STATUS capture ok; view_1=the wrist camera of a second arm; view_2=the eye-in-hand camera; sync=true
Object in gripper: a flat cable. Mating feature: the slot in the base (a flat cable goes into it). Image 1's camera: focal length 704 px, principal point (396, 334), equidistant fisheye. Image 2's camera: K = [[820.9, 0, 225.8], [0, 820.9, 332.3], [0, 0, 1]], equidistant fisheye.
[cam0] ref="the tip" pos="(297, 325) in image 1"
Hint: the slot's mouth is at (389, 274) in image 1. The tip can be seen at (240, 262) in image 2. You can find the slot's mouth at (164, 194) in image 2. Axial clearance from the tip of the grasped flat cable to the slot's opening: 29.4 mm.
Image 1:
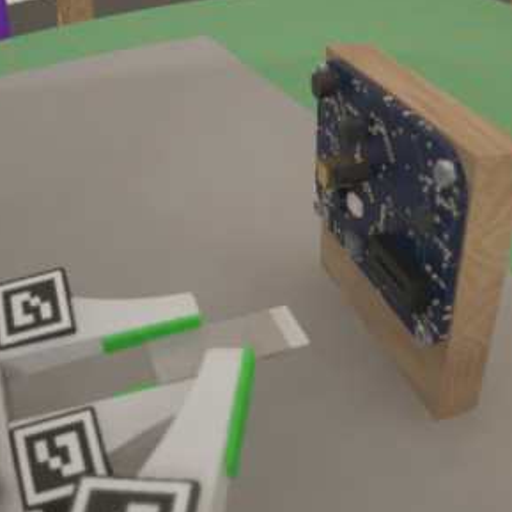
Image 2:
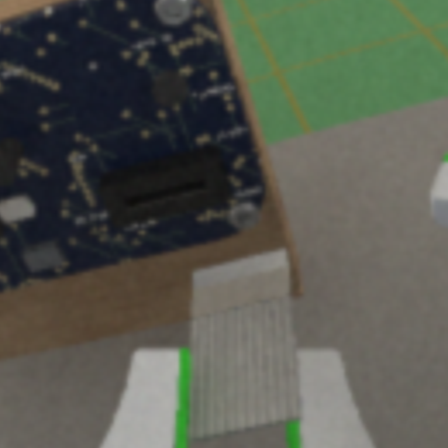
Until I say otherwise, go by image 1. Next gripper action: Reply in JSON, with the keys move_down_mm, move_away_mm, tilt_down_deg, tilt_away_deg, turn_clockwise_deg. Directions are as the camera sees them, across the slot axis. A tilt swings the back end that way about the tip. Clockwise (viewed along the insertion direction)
{"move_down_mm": -6.2, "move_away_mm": 14.0, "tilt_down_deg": 0, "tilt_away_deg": 0, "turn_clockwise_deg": 2}

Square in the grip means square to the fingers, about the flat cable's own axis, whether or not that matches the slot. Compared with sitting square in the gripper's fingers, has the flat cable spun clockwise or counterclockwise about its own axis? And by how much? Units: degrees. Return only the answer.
Counterclockwise, 18 degrees
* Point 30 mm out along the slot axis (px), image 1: (272, 302)
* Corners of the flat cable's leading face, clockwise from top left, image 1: (285, 305), (310, 342), (310, 347), (286, 309)
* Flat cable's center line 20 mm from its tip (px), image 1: (205, 349)
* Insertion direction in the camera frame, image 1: [0.89, -0.24, 0.40]
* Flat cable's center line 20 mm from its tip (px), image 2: (242, 362)
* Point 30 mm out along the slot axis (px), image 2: (154, 307)
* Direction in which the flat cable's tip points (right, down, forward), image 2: [0.00, -0.70, 0.72]
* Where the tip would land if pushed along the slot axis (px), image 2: (237, 156)
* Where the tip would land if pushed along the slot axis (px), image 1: (420, 294)
